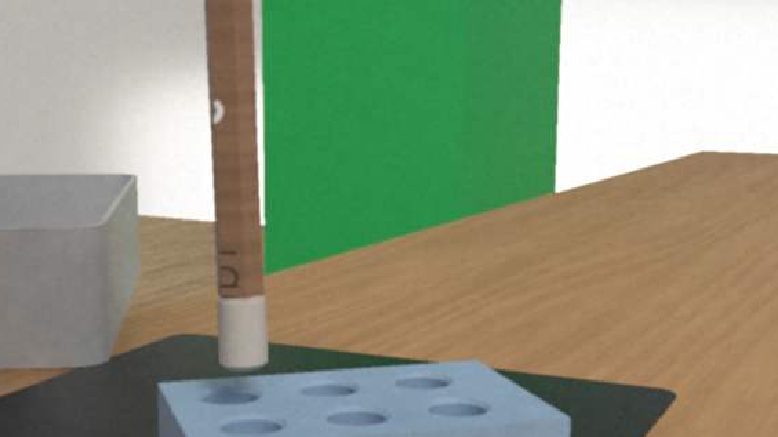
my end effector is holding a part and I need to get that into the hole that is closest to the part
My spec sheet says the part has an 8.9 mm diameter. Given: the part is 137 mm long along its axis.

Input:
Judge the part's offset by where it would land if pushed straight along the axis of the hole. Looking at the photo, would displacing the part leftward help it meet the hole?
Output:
Yes
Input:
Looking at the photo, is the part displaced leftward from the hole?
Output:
No
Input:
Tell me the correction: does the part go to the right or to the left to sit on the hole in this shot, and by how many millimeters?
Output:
To the left, 2.6 millimeters
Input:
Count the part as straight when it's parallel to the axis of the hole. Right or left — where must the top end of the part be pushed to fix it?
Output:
It must be pushed to the right.
